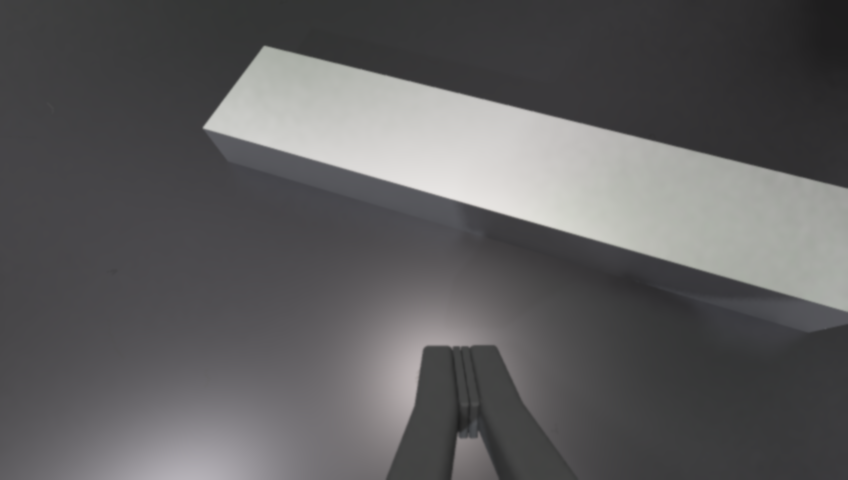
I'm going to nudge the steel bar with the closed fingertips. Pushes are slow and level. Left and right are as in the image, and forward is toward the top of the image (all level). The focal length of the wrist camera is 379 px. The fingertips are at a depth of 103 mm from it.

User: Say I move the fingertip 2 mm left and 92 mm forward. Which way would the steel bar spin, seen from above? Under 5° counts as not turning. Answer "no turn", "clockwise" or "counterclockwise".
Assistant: clockwise
